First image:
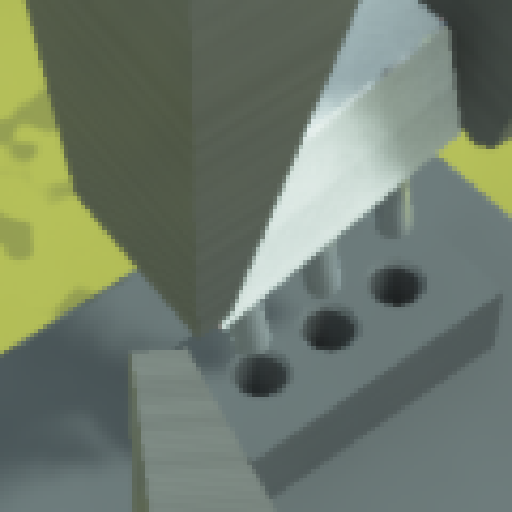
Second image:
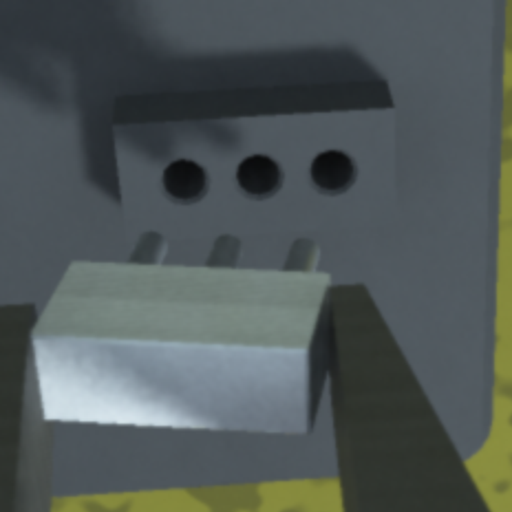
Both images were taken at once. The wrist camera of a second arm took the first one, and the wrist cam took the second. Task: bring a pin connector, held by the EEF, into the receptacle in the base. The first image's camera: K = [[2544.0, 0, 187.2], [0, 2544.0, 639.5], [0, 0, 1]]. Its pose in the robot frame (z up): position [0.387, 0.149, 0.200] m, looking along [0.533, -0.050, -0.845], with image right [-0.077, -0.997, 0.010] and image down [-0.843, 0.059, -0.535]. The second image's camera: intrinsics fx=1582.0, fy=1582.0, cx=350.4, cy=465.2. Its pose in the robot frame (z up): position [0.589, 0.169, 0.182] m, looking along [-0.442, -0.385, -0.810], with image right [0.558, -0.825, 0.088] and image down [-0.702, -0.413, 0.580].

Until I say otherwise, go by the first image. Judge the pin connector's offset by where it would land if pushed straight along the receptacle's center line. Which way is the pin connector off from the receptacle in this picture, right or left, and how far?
Left, 0.8 mm

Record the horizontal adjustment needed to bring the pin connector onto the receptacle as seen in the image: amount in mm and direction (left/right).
0.8 mm right

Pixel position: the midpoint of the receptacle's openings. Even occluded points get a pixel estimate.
(328, 327)

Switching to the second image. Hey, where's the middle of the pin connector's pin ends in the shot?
(228, 248)

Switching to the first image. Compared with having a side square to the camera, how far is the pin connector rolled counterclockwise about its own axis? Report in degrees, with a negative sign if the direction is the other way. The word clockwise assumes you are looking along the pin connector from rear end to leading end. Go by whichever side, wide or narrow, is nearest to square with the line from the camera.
31

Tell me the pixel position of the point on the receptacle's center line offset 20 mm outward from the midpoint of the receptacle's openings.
(342, 170)

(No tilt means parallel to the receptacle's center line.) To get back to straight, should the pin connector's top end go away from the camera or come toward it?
Away

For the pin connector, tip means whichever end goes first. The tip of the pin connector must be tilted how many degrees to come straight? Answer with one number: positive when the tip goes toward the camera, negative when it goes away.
+9°

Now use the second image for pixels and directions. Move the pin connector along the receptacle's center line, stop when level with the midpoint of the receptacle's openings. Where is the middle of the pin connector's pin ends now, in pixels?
(225, 200)

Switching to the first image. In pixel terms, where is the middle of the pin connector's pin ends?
(323, 281)

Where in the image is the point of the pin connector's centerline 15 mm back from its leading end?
(301, 179)

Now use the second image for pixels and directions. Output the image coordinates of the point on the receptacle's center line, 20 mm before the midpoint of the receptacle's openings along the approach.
(266, 265)

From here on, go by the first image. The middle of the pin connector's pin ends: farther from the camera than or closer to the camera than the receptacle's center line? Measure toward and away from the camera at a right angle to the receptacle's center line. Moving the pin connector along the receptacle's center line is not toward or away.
Closer

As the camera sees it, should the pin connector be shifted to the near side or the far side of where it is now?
the far side

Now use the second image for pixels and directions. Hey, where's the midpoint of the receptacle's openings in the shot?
(258, 176)

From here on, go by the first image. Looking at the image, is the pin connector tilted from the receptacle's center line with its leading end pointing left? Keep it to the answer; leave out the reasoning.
No

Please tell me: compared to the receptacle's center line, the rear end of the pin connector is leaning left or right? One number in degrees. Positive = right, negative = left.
-9

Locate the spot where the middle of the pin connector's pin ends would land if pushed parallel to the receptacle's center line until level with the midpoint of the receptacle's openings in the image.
(316, 365)

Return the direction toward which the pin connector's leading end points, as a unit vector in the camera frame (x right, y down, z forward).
[0.16, 0.41, 0.90]

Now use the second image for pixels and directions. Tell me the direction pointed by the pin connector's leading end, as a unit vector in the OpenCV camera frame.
[0.13, -0.58, 0.81]

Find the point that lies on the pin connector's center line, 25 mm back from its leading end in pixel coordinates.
(175, 377)
